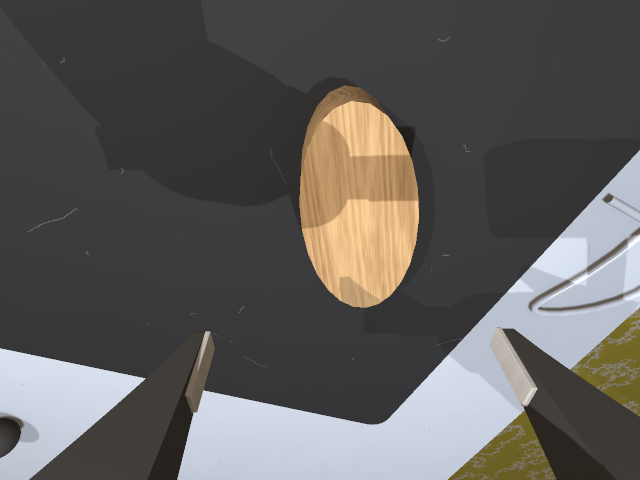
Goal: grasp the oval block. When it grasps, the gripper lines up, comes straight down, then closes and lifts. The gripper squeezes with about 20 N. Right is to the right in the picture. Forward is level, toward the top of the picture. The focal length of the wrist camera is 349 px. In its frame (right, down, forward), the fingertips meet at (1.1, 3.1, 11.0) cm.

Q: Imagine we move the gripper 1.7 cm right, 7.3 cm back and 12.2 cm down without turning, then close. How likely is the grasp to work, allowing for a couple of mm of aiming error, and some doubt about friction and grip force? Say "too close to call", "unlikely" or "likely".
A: too close to call

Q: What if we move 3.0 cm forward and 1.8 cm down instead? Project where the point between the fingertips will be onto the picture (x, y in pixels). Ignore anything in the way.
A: (353, 227)

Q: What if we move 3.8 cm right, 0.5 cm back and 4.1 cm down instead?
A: (432, 267)

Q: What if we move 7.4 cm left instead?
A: (114, 342)

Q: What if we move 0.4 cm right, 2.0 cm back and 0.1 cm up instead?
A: (362, 378)
